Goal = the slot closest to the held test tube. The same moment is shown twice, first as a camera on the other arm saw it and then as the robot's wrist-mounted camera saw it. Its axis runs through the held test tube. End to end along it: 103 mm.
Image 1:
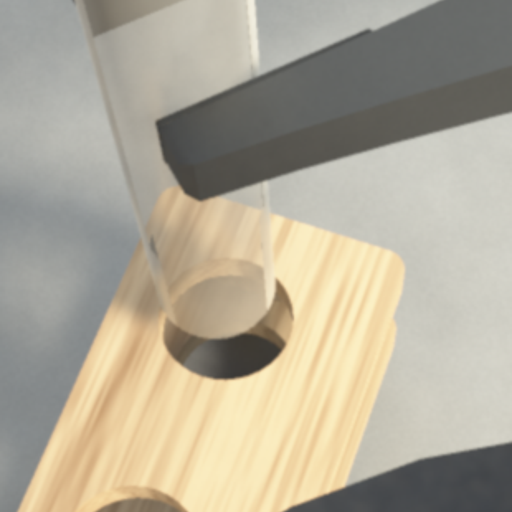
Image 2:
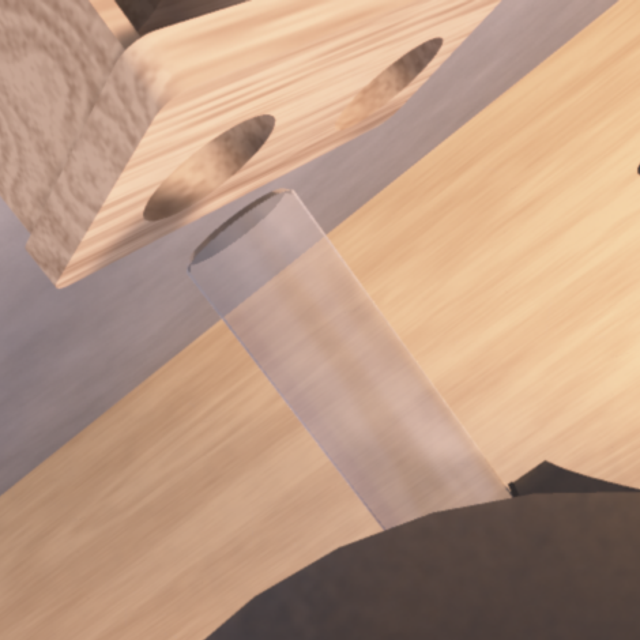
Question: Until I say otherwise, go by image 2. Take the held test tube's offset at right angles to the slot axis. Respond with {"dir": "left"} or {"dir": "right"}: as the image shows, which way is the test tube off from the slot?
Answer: {"dir": "left"}
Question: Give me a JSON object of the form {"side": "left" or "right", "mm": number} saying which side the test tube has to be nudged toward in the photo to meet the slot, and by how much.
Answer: {"side": "right", "mm": 1.9}
